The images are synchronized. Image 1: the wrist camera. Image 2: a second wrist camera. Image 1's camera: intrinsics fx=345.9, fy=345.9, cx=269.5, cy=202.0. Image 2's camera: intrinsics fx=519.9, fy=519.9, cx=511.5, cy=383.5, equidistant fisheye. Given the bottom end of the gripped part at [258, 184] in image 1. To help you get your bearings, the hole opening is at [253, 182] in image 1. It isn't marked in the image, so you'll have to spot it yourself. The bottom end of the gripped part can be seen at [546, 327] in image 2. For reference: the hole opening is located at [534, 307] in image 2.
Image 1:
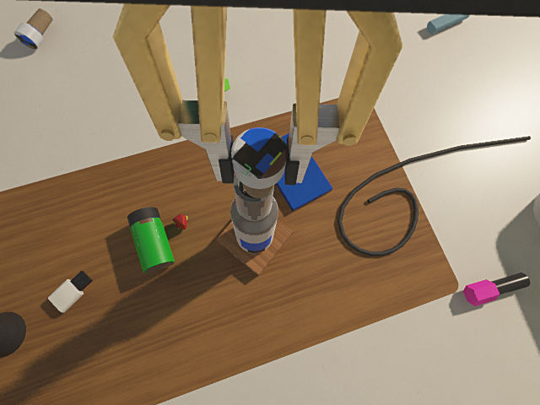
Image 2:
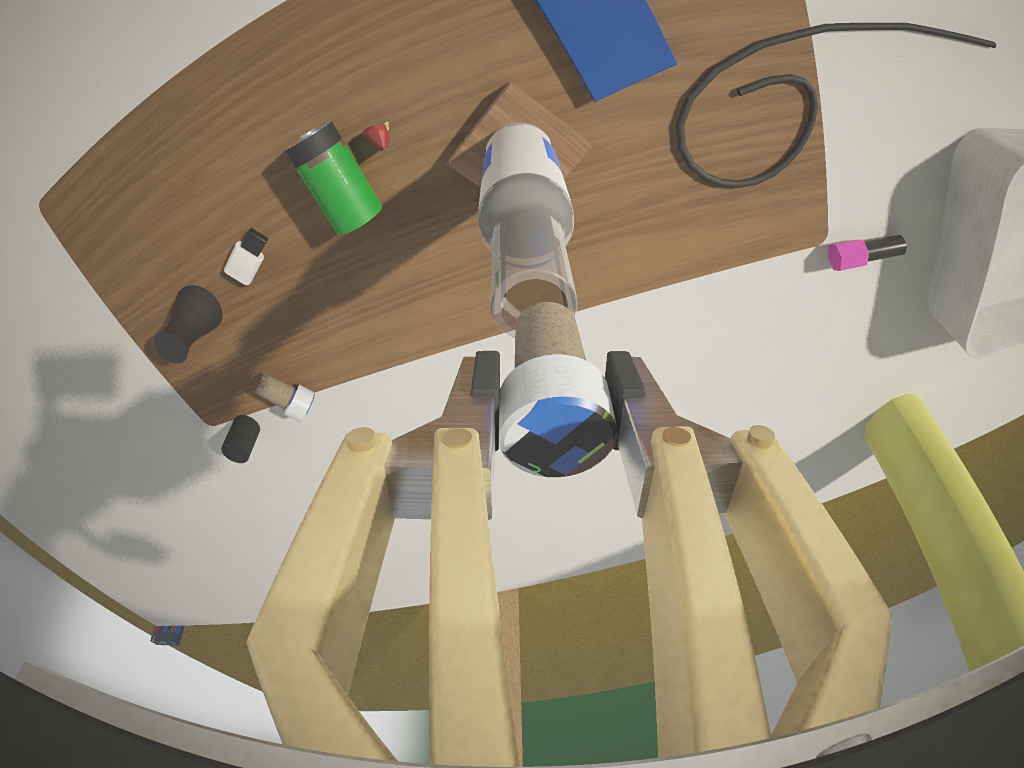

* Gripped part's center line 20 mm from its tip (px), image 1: [259, 168]
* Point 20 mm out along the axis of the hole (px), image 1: [253, 167]
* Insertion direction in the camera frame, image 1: [-0.04, 0.30, 0.95]
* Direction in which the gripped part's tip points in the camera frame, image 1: [-0.04, 0.30, 0.95]
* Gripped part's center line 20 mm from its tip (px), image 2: [552, 383]
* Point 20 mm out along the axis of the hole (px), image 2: [539, 359]
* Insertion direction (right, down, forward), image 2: [-0.02, -0.67, 0.75]
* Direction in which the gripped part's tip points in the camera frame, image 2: [-0.02, -0.67, 0.75]
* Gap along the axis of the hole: 5 mm
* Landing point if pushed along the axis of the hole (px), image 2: [544, 316]
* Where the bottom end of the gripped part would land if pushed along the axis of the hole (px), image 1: [258, 187]
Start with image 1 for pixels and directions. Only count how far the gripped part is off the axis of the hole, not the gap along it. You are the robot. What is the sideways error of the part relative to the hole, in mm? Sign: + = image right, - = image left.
+3 mm
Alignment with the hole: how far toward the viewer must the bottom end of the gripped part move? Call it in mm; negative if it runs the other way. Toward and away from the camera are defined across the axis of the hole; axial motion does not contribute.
-3
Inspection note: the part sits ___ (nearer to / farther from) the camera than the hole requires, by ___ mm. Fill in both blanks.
Nearer to, 3 mm
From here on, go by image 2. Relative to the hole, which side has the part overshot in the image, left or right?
Right
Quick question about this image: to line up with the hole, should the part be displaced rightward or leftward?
It should be displaced leftward.
